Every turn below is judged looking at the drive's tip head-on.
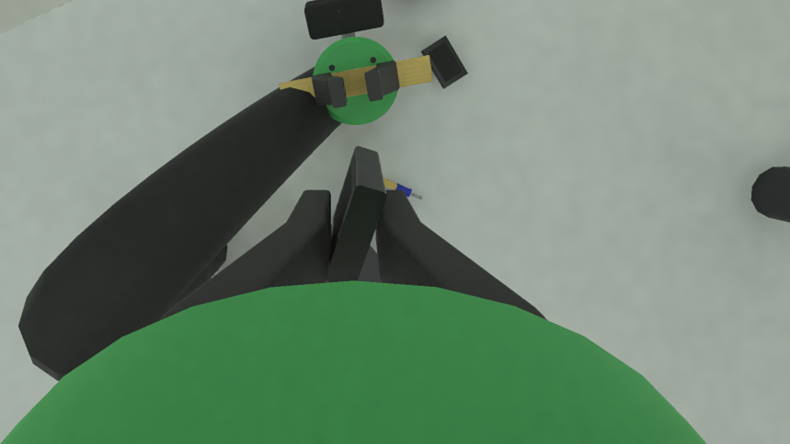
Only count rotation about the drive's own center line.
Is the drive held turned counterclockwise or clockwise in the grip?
counterclockwise
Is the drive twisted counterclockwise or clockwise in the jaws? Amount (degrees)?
counterclockwise, 17°
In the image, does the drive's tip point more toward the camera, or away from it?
away
